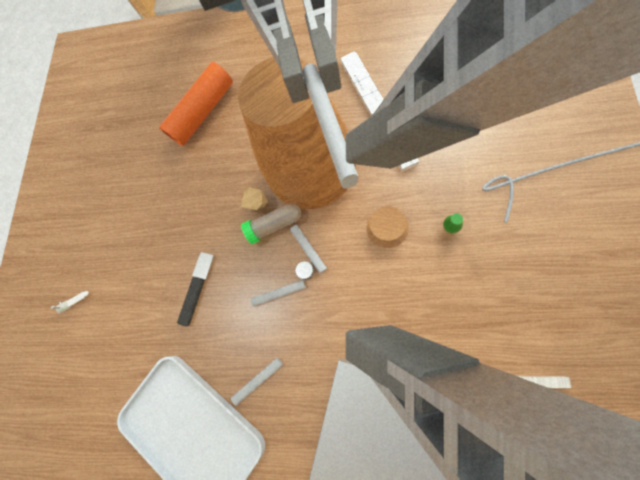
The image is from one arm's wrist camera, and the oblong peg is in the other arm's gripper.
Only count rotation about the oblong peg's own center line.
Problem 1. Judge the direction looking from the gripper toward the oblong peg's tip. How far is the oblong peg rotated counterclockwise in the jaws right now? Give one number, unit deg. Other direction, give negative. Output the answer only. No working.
7

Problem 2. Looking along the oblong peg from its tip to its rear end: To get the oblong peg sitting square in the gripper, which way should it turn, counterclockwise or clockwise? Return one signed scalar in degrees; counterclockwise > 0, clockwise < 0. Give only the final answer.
7

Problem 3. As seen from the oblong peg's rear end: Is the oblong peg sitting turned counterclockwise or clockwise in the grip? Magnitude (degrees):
counterclockwise, 7°
